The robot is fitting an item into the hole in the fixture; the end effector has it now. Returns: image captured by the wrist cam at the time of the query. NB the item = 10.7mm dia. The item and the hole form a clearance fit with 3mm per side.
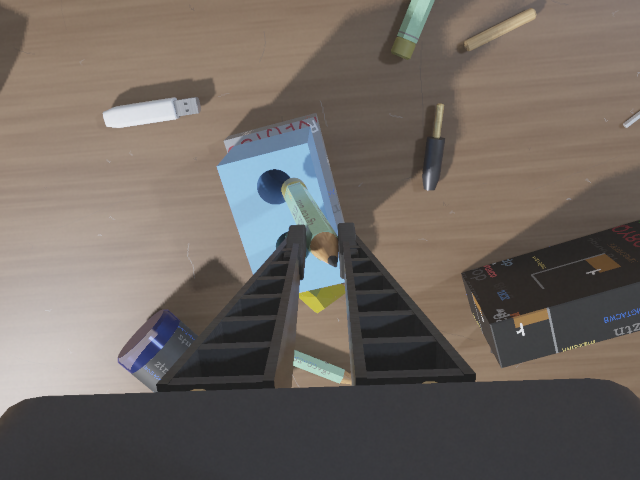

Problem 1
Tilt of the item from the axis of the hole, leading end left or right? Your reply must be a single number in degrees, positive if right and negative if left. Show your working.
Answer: Leading end at (293, 189)
50 mm back along its center line: (313, 225)
If it were straight, that would be at (284, 228)
The difference has a component of 26.4 px right
At about 2.85 px/mm, that's 26.4 / 2.85 = 9.3 mm
Its rear end leans asin(9.3 / 50) = 11° that way, so its leading end points left
Answer: -11

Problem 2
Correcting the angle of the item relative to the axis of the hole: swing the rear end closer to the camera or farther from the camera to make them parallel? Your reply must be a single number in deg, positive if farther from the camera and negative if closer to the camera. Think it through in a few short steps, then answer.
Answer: Leading end at (293, 189)
50 mm back along its center line: (313, 225)
If it were straight, that would be at (284, 228)
The difference has a component of 9.7 px closer to the camera
At about 2.68 px/mm, that's 9.7 / 2.68 = 3.6 mm
Its rear end leans asin(3.6 / 50) = 4° that way, so its leading end points farther from the camera
Answer: 4

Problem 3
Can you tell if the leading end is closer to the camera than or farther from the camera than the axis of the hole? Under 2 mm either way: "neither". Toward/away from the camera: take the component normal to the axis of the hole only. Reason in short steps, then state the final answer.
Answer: Leading end at (293, 189), hole at (275, 187)
Gap along the axis ≈ 6.9 mm
Pushed straight in, it lands at (294, 184)
Its miss has a component of 7.5 px closer to the camera
Scale that way ≈ 2.13 px/mm
Offset = 7.5 / 2.13 = 3.5 mm
Answer: Closer
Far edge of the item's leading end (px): (290, 198)
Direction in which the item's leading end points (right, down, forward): [-0.19, -0.34, 0.92]
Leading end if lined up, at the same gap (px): (273, 191)
